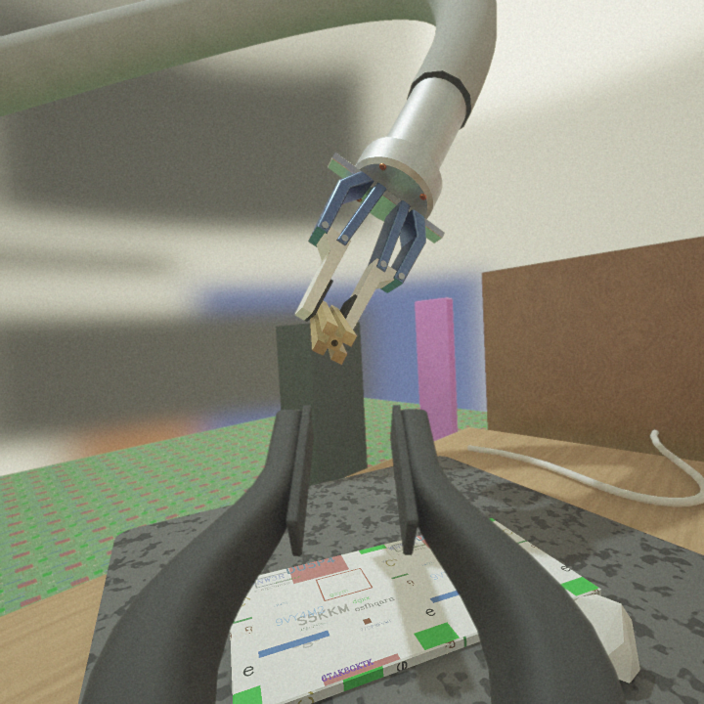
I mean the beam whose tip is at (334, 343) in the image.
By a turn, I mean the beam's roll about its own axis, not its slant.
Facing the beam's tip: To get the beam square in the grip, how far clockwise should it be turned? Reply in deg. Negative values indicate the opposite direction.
4.4

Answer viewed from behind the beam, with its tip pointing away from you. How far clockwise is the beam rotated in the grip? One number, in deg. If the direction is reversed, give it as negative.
4.4
